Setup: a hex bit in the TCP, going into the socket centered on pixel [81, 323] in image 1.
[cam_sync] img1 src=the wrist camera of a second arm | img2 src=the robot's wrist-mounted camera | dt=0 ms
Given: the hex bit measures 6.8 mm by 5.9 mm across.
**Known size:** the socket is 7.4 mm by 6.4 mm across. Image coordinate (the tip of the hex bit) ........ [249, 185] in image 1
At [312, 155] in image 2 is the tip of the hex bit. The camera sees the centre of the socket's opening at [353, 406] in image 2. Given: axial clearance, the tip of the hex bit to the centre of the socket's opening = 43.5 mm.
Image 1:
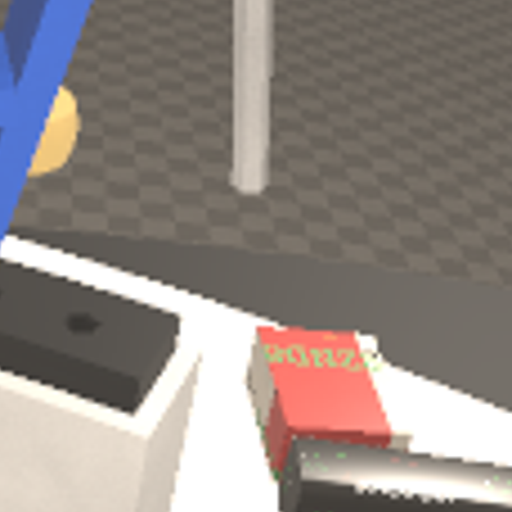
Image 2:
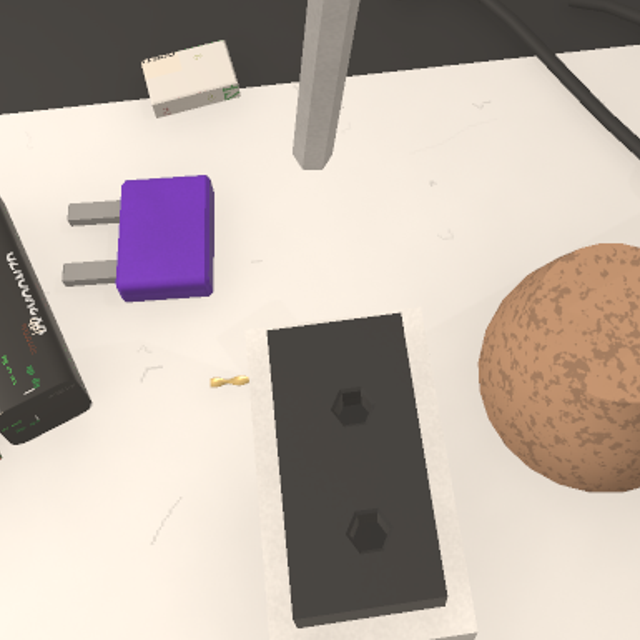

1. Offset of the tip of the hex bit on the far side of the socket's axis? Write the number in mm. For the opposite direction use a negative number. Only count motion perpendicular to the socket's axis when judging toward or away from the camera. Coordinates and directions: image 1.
-5.5
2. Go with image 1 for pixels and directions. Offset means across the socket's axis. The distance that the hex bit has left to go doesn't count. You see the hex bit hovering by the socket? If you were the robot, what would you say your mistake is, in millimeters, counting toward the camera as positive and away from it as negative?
+5.5 mm
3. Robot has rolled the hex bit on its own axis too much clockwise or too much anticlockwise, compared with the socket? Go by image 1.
clockwise
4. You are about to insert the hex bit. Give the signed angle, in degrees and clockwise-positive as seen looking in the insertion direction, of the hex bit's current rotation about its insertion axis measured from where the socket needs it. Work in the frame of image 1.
+6°
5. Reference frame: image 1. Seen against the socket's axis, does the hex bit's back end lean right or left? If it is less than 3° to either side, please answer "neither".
Left
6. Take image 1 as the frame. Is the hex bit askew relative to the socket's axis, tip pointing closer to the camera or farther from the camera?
Farther
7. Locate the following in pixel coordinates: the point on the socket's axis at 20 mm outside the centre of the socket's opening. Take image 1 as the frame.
[91, 246]
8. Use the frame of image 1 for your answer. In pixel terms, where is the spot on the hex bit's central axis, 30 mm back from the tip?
[252, 49]
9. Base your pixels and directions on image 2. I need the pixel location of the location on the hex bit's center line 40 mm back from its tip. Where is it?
[331, 20]
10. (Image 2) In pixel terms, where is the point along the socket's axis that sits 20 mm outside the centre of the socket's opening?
[350, 368]
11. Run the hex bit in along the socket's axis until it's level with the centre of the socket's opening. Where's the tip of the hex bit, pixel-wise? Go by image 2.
[325, 269]
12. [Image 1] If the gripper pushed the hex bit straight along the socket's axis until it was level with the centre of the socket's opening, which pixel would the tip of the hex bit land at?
[213, 362]
